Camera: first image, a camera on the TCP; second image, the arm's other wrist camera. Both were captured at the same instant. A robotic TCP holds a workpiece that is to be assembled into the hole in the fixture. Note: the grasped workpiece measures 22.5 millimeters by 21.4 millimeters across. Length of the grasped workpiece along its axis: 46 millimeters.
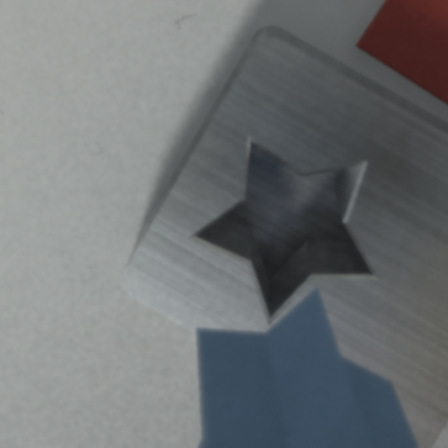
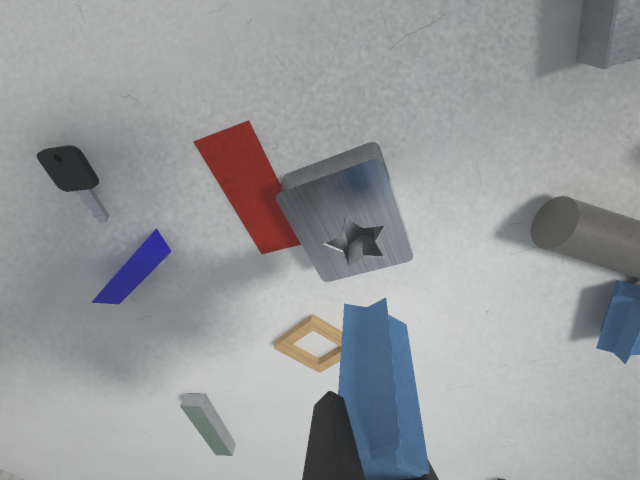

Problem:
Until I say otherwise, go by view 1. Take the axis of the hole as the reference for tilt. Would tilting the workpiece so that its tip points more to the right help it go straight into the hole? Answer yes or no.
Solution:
yes

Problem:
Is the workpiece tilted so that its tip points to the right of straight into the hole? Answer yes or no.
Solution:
no

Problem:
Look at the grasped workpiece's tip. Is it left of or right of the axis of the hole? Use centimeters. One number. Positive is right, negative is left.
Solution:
-0.25

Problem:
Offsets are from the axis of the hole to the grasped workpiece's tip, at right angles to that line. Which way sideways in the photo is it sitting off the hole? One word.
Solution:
left

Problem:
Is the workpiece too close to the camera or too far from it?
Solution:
Too far

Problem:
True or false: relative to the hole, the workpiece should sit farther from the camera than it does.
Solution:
False
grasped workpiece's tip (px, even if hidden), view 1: (283, 379)
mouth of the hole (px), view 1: (290, 228)
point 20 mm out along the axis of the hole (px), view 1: (294, 273)
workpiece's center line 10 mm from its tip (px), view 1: (293, 428)
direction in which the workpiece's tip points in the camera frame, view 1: [-0.03, -0.14, 0.99]
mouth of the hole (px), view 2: (357, 243)
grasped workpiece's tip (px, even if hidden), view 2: (371, 318)
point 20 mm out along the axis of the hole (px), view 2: (357, 273)
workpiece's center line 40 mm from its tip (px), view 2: (375, 442)
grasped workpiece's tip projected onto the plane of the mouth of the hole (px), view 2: (366, 240)
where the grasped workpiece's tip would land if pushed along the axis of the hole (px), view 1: (275, 251)
